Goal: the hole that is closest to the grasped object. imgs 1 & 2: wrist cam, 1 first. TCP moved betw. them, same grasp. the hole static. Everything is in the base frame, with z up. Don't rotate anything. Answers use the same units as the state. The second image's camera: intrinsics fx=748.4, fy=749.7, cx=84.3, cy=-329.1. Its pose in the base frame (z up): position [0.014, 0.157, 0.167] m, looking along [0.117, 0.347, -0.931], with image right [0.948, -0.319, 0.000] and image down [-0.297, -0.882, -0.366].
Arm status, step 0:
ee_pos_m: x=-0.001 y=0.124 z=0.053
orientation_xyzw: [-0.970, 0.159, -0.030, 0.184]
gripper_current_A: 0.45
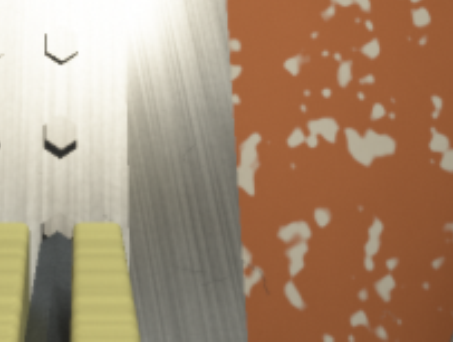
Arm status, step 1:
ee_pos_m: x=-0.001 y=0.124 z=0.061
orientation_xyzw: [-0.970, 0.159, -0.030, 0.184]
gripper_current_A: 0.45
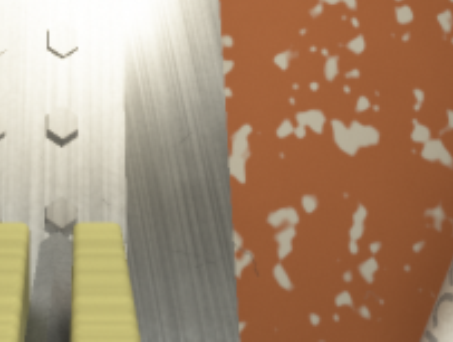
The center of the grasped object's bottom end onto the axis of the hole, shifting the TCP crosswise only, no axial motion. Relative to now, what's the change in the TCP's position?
x=0.000 y=0.000 z=0.000
